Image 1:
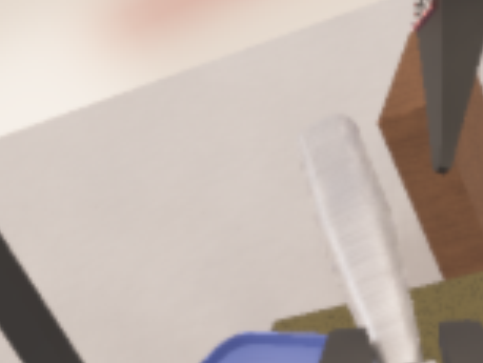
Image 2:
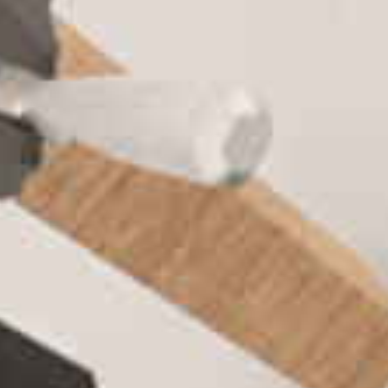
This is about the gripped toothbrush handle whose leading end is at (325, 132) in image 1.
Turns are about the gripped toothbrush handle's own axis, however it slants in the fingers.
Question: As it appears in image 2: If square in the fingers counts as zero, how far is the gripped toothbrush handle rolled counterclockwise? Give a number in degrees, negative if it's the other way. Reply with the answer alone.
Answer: -19.7

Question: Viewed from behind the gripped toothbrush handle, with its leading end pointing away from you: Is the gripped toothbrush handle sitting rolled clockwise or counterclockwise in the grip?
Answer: counterclockwise

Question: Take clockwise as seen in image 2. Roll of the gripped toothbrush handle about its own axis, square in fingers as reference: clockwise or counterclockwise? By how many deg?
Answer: clockwise, 19.7°

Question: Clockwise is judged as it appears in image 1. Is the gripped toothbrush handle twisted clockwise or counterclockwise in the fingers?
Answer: counterclockwise
